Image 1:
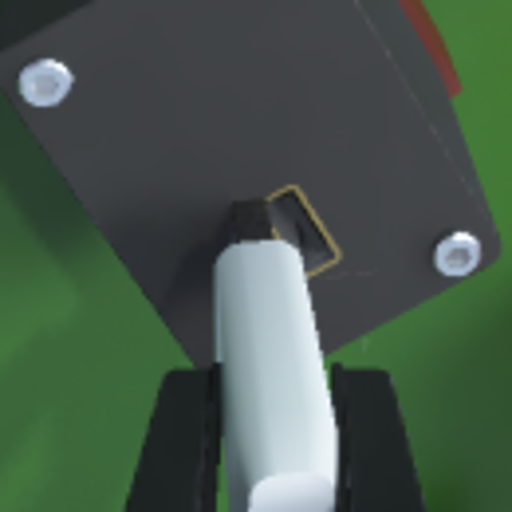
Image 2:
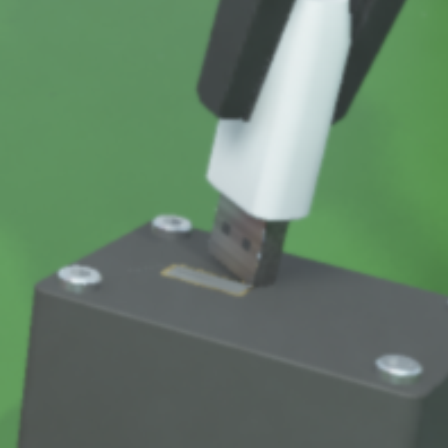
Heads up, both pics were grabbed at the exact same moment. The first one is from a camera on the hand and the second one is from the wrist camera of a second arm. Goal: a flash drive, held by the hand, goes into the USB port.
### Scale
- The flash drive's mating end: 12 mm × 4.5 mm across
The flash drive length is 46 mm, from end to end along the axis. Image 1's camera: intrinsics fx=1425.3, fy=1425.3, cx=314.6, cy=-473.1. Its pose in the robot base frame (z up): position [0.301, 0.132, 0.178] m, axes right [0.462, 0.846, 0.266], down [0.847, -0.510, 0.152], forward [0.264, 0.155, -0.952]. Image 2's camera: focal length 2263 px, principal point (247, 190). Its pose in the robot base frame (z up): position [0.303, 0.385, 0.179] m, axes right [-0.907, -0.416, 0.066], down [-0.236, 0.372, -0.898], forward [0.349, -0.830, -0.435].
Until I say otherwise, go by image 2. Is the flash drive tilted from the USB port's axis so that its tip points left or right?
left

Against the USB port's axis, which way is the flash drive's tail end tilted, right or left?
right

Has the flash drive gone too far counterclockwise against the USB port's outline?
No

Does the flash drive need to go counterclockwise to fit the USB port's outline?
Yes

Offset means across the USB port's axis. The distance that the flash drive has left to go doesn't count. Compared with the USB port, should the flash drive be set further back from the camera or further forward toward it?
Further forward

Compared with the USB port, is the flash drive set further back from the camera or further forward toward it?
Further back

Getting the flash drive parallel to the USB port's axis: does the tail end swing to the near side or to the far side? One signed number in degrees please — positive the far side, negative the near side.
6

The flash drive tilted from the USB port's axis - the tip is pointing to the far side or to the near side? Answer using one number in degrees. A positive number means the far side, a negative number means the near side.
6
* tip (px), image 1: (248, 244)
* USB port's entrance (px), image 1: (299, 231)
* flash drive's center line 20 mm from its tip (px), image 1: (264, 351)
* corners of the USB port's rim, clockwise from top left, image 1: (259, 205), (292, 187), (337, 256), (305, 274)
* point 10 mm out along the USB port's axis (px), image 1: (309, 290)
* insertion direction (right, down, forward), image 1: [-0.13, -0.23, 0.96]
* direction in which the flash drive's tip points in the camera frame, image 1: [-0.13, -0.10, 0.99]
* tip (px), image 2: (240, 268)
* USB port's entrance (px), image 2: (207, 280)
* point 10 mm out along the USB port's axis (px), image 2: (216, 216)
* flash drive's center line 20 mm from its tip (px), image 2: (268, 148)
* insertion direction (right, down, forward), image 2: [-0.13, 0.95, 0.30]
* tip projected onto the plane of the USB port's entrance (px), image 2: (239, 274)
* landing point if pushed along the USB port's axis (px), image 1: (248, 239)

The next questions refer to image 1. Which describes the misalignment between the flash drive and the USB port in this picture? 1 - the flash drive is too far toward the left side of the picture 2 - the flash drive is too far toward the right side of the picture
1

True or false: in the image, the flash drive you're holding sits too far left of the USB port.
True
